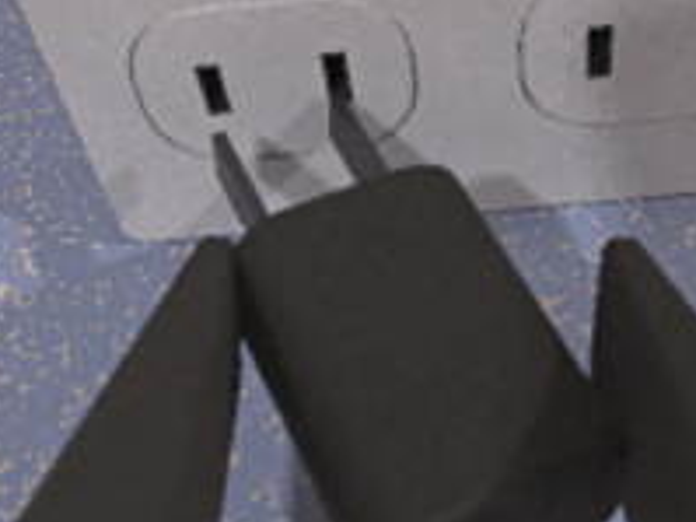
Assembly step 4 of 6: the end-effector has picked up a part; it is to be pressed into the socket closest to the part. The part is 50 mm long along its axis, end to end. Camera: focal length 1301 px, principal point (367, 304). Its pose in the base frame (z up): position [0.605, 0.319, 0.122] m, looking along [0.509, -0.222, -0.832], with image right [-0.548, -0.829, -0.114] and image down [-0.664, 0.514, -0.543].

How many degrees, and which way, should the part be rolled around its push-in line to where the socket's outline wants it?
7° counterclockwise.
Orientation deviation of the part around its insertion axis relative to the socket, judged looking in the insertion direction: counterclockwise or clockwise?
clockwise
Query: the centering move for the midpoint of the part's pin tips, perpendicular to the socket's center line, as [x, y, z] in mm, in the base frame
[-0.2, -0.4, 3.9]
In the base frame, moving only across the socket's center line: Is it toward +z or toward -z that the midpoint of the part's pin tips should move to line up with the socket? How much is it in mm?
+z, 3.9 mm
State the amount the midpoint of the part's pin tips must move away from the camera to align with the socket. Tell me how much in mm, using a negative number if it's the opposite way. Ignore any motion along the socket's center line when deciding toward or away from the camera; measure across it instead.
-3.9
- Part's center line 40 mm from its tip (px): (454, 444)
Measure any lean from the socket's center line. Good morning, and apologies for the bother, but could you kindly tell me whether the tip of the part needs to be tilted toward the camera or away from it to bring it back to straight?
Toward
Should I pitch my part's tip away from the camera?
No.
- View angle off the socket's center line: 47°
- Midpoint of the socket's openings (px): (275, 84)
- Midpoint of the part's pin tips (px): (277, 131)
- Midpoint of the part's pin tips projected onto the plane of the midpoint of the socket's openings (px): (277, 110)
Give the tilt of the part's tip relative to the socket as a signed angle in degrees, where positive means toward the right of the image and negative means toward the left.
-23°
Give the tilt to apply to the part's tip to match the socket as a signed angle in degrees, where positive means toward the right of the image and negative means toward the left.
+23°
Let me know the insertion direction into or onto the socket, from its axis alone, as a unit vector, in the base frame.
[0.85, -0.53, 0.00]
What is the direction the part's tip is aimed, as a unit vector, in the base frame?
[0.99, -0.15, 0.02]
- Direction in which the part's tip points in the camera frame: [-0.42, -0.74, 0.52]
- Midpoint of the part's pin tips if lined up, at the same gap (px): (274, 105)
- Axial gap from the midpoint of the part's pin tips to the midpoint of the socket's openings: 2.9 mm
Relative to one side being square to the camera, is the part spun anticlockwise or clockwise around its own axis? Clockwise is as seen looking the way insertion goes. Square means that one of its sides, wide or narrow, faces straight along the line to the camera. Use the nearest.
Clockwise
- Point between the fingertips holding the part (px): (416, 308)
